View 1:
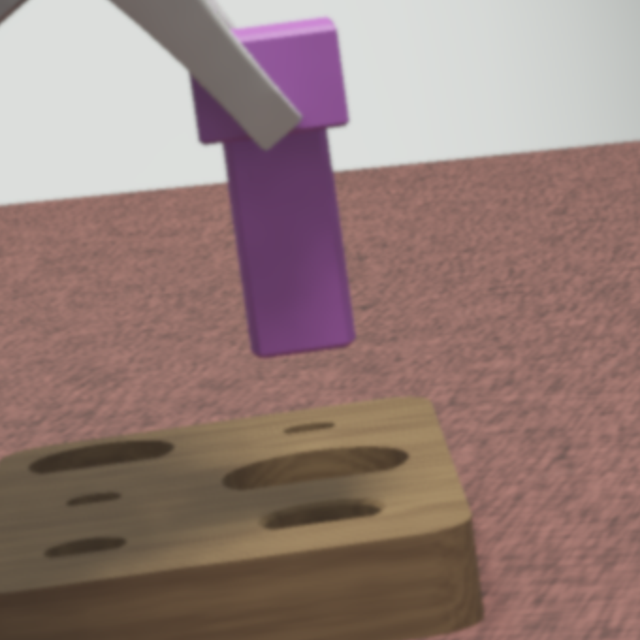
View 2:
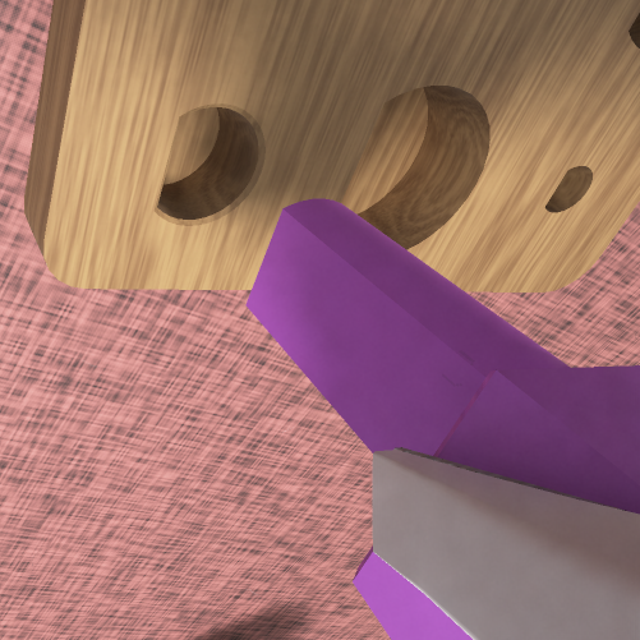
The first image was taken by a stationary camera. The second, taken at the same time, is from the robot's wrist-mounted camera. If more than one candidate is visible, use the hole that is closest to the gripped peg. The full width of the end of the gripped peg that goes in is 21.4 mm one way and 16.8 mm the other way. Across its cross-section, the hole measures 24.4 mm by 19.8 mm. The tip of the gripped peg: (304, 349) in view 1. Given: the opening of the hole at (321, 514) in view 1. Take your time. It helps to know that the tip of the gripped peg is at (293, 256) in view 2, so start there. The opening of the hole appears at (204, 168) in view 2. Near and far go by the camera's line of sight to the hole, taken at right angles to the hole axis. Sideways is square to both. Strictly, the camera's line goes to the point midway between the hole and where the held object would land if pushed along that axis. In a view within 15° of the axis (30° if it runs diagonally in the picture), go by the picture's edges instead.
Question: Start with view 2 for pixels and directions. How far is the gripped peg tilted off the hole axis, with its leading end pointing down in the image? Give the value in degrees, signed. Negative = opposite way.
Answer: 0

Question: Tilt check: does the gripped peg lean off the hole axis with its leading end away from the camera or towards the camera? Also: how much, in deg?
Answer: 0°
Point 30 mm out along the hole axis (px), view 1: (302, 370)
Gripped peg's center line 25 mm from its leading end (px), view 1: (287, 227)
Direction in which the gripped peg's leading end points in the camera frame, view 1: [0.13, 0.98, 0.16]
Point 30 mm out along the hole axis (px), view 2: (281, 238)
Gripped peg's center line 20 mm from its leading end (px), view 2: (373, 330)
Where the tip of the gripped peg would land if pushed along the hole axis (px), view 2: (203, 173)
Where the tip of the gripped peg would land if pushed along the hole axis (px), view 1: (326, 513)
